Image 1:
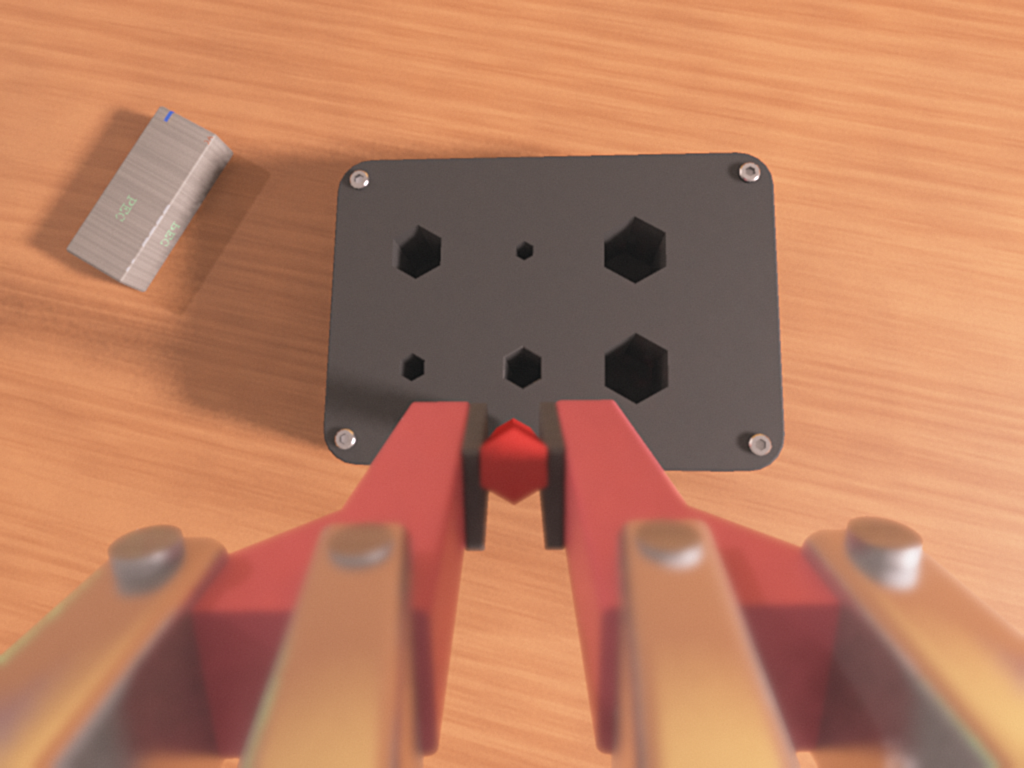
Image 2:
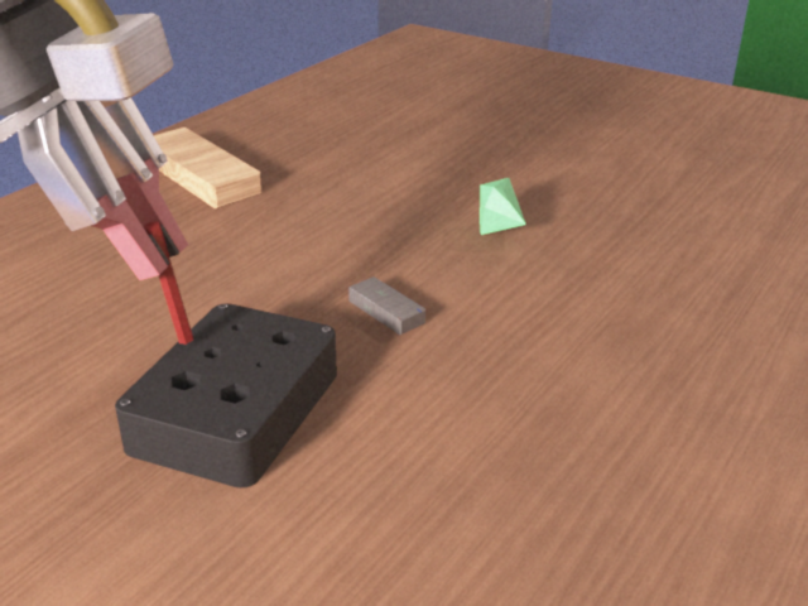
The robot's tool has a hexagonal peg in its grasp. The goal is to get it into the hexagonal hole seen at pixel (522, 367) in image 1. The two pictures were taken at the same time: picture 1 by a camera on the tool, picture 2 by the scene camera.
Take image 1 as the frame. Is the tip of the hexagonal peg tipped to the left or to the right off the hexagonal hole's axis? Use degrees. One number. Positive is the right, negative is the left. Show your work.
Tip at (513, 437)
50 mm back along its center line: (513, 455)
If it were straight, that would be at (485, 415)
The difference has a component of 28.3 px to the right
At about 7.79 px/mm, that's 28.3 / 7.79 = 3.6 mm
Its tail end leans asin(3.6 / 50) = 4° that way, so its tip points to the left
Answer: -4

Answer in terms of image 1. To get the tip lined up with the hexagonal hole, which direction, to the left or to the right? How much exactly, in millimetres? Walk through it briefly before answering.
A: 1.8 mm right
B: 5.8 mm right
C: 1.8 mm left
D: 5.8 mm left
Tip at (513, 437), hexagonal hole at (522, 367)
Gap along the axis ≈ 3.2 mm
Pushed straight in, it lands at (514, 438)
Its miss has a component of 8.2 px to the left
Scale that way ≈ 4.65 px/mm
Offset = 8.2 / 4.65 = 1.8 mm
Answer: A

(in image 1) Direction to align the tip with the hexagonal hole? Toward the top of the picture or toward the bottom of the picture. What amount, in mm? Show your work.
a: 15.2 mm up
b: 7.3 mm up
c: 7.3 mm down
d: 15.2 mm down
Tip at (513, 437), hexagonal hole at (522, 367)
Gap along the axis ≈ 3.2 mm
Pushed straight in, it lands at (514, 438)
Its miss has a component of 70.2 px toward the bottom of the picture
Scale that way ≈ 4.63 px/mm
Offset = 70.2 / 4.63 = 15.2 mm
Answer: a

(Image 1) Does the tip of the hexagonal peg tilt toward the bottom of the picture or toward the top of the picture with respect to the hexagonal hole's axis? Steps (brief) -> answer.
Tip at (513, 437)
50 mm back along its center line: (513, 455)
If it were straight, that would be at (485, 415)
The difference has a component of 40.7 px toward the bottom of the picture
At about 7.84 px/mm, that's 40.7 / 7.84 = 5.2 mm
Its tail end leans asin(5.2 / 50) = 6° that way, so its tip points toward the top of the picture
Answer: up
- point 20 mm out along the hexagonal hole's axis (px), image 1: (516, 349)
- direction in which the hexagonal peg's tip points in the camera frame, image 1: [0.00, 0.04, 1.00]
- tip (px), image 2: (186, 339)
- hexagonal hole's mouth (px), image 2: (212, 352)
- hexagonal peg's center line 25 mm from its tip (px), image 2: (173, 297)
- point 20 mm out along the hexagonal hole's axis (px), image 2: (207, 318)
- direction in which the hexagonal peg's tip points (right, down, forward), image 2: [0.12, 0.82, 0.56]
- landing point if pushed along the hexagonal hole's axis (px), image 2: (186, 344)

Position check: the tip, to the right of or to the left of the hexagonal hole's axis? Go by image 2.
left
